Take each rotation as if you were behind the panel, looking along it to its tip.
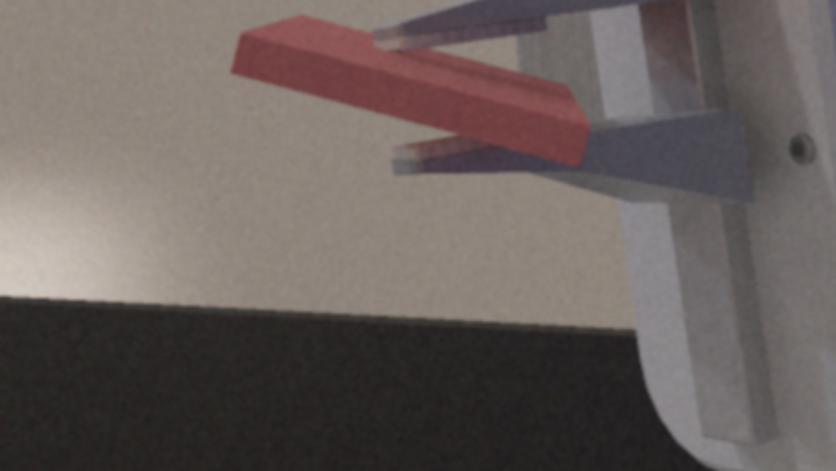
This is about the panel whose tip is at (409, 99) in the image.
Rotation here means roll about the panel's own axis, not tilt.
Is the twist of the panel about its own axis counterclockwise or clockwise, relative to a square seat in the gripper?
Counterclockwise
